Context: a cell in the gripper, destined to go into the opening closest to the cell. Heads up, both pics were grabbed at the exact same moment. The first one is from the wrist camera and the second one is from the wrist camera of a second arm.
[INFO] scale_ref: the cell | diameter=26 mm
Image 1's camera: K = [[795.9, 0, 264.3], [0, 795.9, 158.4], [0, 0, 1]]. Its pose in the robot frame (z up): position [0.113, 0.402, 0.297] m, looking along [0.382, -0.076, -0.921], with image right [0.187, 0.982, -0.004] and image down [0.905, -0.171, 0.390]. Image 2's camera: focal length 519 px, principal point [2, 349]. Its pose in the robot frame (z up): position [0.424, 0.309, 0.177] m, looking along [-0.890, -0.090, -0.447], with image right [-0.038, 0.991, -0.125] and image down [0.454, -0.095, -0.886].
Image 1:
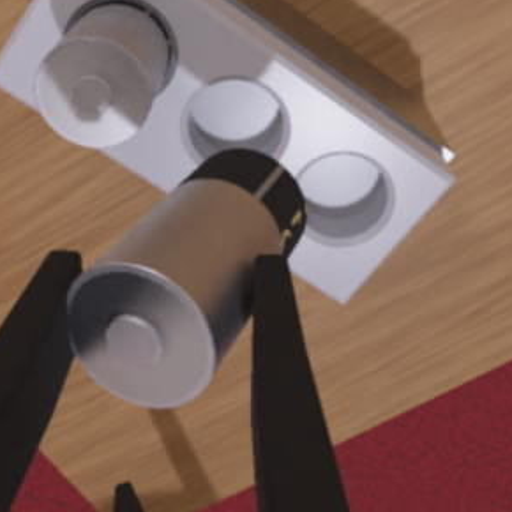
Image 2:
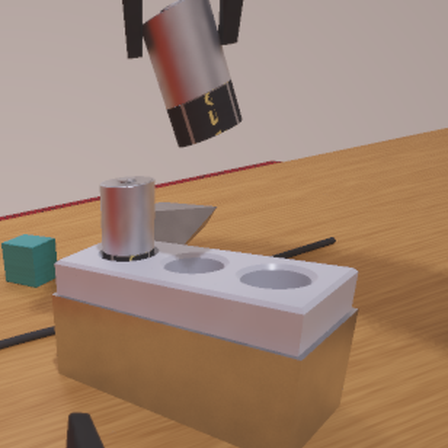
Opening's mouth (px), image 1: [235, 129]
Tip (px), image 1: [247, 205]
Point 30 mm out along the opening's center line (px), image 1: [230, 173]
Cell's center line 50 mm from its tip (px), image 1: [135, 339]
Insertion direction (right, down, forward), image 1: [0.00, -0.39, 0.92]
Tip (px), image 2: [209, 134]
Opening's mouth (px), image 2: [193, 262]
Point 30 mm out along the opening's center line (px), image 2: [196, 196]
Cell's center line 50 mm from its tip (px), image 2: [172, 8]
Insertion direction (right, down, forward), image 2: [0.13, 0.89, 0.45]
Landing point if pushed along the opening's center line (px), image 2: [203, 259]
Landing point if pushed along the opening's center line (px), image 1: [252, 116]
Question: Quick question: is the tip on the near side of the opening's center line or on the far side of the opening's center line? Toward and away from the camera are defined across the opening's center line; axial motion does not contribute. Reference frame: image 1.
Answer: Near side
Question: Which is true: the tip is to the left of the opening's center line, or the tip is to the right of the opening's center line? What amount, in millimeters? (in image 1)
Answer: Right, 4.4 mm
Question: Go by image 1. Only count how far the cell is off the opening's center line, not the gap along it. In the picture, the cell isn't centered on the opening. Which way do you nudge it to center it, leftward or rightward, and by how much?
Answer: Leftward, 4.4 mm
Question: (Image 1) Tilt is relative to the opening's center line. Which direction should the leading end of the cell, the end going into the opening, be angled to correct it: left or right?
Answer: left
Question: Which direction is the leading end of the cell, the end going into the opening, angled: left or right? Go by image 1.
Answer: right
